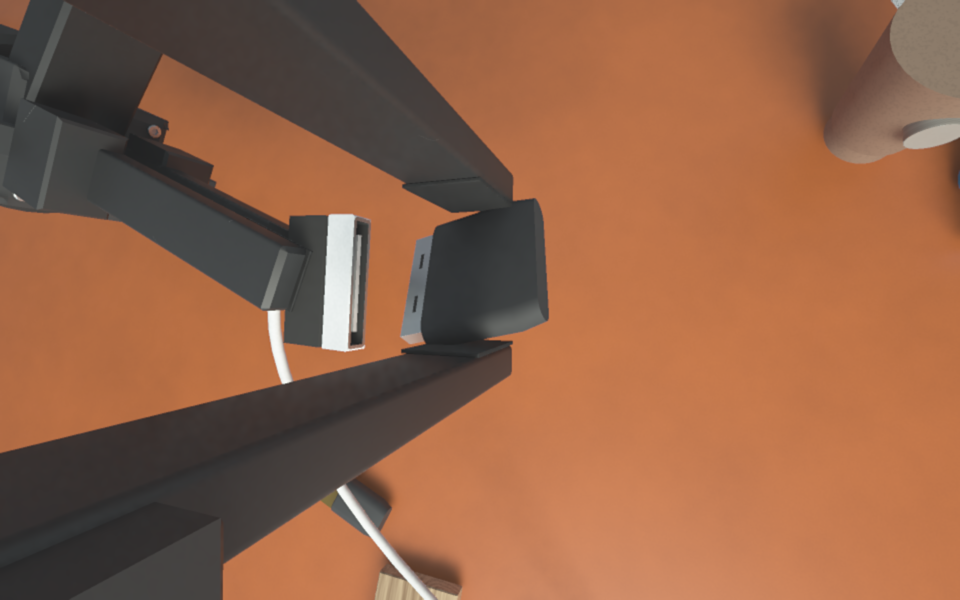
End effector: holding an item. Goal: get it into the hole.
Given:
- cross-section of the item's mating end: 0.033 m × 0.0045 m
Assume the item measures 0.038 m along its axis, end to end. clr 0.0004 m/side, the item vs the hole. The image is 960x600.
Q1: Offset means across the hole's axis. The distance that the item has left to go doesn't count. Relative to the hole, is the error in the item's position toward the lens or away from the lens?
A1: Away from the lens
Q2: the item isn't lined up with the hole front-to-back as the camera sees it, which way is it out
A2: back, away from the camera
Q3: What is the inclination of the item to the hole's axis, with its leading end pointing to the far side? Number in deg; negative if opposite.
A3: 1.2
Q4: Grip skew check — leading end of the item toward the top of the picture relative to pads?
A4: No
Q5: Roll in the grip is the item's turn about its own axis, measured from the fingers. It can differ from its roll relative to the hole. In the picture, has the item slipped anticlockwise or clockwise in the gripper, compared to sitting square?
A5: clockwise
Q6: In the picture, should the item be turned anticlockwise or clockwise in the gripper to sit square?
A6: anticlockwise
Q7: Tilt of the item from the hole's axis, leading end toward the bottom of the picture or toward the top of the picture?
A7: Down
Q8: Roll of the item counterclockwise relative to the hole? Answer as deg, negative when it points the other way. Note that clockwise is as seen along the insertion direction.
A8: -31.4
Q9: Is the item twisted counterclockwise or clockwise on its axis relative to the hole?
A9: Clockwise
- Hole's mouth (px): [359, 283]
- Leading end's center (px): [412, 289]
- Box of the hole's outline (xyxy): [349, 220, 368, 346]
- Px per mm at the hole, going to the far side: 2.4
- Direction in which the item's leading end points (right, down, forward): [-0.90, 0.21, 0.39]
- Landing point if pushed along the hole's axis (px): [379, 286]
